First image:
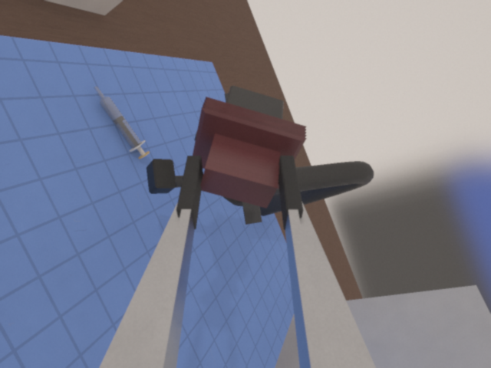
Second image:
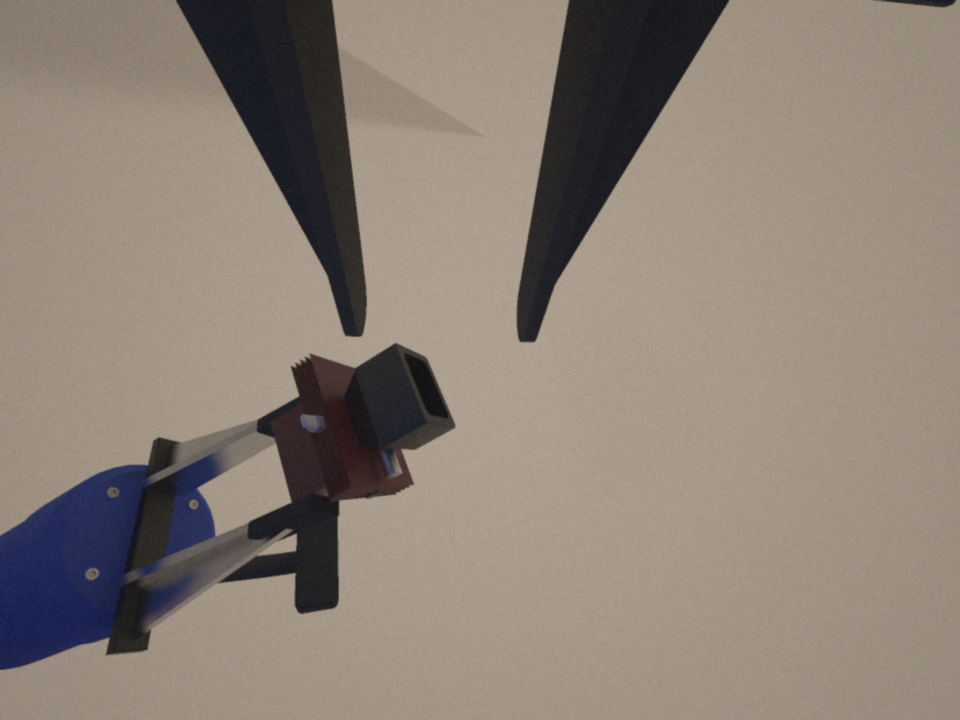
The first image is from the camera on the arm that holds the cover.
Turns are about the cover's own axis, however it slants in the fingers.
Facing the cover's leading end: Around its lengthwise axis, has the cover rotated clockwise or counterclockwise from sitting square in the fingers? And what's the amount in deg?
15° counterclockwise

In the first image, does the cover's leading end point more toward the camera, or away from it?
Away
